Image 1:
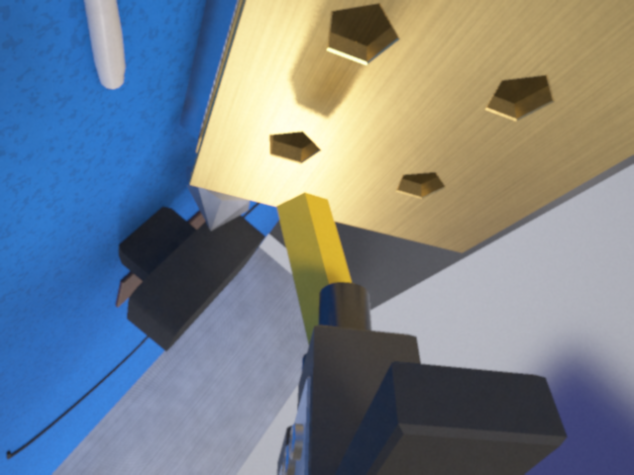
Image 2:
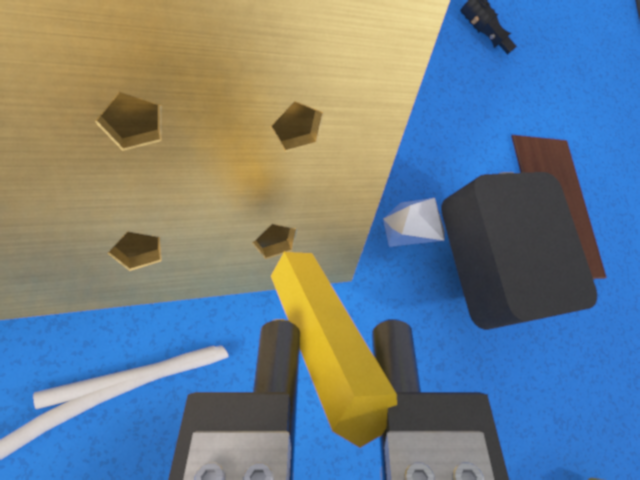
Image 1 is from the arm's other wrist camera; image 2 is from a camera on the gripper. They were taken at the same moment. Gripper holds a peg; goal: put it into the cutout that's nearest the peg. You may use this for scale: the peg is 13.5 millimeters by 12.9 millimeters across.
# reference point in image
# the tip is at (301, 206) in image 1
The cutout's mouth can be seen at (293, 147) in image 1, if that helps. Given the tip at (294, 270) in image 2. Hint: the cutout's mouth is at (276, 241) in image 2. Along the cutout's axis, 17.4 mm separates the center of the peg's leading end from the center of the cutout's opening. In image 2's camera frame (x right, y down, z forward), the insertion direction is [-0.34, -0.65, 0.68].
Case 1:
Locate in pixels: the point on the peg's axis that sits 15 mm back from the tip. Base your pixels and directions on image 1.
(314, 258)

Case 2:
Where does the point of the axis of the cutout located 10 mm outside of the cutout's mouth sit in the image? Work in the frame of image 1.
(289, 178)

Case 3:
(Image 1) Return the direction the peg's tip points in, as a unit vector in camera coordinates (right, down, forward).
[-0.24, -0.88, 0.42]

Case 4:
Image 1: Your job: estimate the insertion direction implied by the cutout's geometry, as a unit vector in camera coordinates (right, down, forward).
[0.06, -0.90, 0.44]

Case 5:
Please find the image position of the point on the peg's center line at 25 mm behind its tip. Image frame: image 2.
(318, 318)

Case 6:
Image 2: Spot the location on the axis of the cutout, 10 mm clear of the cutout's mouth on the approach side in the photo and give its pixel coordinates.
(284, 262)

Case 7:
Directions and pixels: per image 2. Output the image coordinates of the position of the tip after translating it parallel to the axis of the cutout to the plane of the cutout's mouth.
(278, 231)

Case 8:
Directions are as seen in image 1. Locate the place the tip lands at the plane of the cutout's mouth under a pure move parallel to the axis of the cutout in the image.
(306, 152)

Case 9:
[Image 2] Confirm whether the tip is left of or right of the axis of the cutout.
right

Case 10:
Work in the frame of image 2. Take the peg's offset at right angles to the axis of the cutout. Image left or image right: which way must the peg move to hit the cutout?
Image left

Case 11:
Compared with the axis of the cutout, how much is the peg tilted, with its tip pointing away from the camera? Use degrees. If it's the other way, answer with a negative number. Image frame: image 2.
17

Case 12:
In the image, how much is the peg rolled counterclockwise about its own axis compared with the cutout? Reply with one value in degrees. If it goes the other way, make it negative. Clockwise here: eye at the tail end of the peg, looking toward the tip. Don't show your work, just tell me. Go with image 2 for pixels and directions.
13

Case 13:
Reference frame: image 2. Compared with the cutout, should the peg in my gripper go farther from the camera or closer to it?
It should go farther from the camera.

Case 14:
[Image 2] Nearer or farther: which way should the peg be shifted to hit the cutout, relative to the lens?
Farther

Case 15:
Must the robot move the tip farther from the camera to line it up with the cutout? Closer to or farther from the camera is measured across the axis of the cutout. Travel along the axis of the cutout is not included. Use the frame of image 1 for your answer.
no

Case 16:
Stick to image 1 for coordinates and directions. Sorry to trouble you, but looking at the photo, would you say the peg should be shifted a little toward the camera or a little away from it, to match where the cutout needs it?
toward
